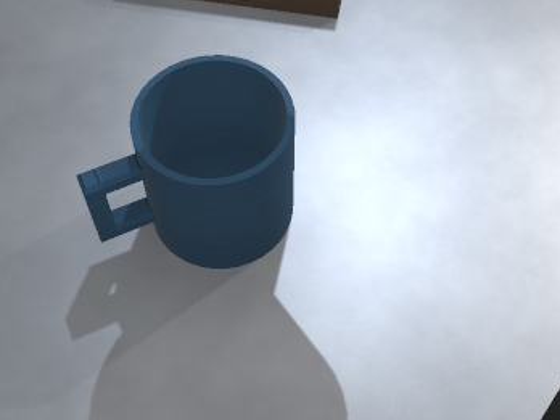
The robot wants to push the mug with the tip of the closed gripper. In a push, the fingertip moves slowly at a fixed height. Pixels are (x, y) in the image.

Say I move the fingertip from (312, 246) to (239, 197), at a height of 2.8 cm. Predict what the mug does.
It slides along with almost no turn.
